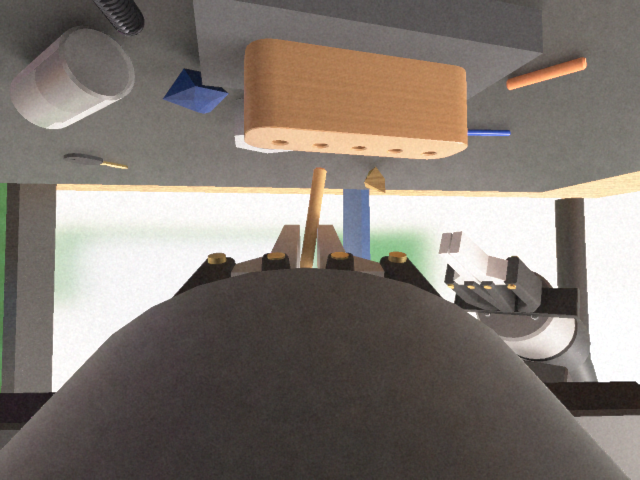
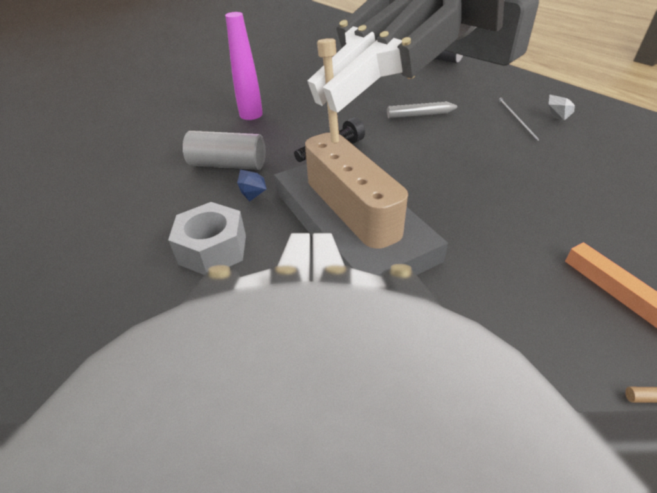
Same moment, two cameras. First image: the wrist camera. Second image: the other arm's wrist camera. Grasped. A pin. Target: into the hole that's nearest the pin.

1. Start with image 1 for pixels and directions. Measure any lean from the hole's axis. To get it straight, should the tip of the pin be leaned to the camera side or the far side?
Lean it 3° to the camera side.
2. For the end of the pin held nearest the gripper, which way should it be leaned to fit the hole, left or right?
right
